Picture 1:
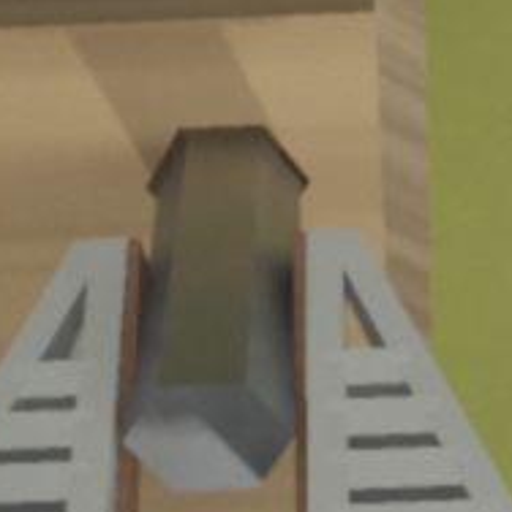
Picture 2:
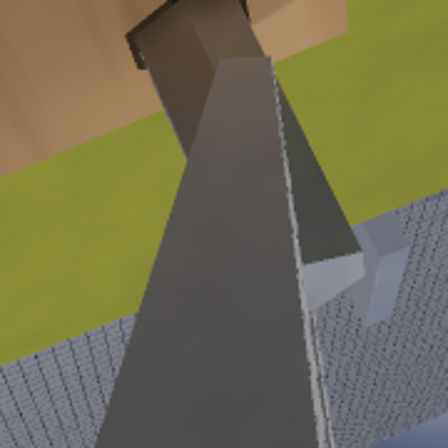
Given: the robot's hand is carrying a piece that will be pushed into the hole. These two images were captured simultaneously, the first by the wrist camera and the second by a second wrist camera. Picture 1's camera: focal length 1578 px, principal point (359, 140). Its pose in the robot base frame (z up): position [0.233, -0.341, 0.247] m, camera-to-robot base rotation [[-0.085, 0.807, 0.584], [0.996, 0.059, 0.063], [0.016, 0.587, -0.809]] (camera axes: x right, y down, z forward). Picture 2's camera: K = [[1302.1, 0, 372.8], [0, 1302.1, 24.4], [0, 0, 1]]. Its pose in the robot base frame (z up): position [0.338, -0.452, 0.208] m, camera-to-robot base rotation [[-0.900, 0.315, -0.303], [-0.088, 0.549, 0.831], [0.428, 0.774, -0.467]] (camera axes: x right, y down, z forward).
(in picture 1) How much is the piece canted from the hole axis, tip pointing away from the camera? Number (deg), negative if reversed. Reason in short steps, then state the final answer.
If it were straight, the piece would be seen about 38° from end-on
It's seen about 38° from end-on
Its back end leans 38 - 38 = 0°
Final answer: 0
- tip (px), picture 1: (230, 185)
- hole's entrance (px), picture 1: (227, 184)
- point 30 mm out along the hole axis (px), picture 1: (205, 444)
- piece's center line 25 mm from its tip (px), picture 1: (212, 395)
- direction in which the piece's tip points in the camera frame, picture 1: [-0.02, -0.59, 0.81]
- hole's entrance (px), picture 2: (189, 29)
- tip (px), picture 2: (189, 31)
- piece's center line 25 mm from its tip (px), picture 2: (290, 247)
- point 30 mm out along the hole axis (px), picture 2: (313, 293)
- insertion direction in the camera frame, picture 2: [-0.43, -0.77, 0.47]
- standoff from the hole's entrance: 0.2 mm
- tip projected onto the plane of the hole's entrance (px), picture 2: (189, 30)
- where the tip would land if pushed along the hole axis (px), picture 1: (230, 184)
